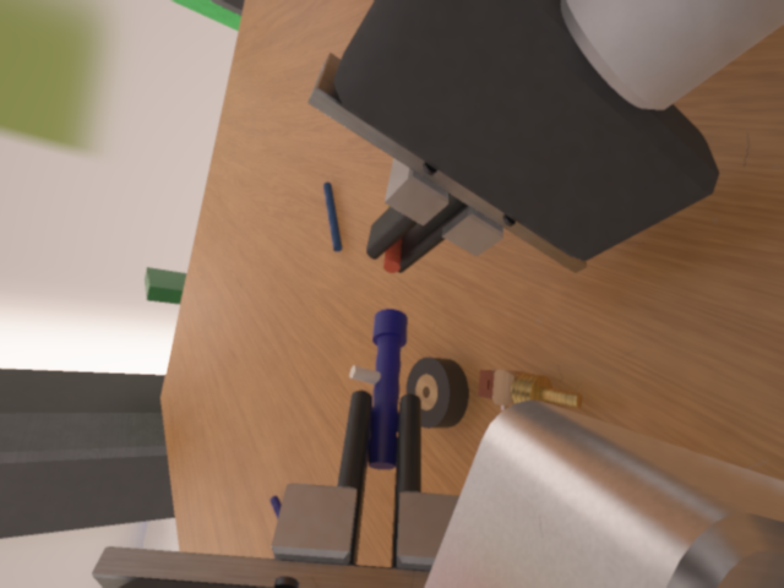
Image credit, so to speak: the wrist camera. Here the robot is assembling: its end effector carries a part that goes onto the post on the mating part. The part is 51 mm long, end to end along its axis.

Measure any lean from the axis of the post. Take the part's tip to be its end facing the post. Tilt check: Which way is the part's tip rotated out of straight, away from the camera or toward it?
The tip is rotated 7° toward the camera.
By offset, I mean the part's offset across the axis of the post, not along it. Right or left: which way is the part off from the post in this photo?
It's off to the right.
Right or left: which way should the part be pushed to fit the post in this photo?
It should be pushed to the left.
